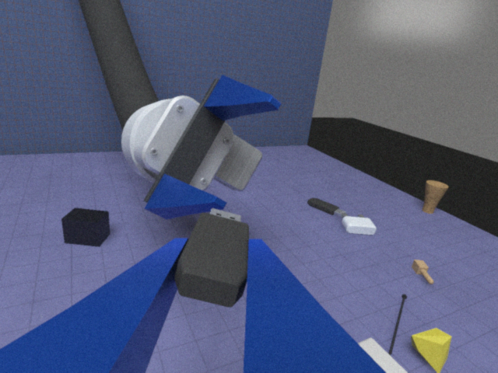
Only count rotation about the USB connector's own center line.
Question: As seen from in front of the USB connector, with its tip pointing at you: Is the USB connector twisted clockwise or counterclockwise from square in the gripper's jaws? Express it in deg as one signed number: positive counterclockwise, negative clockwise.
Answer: 15.0
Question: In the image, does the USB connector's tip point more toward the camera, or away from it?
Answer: away
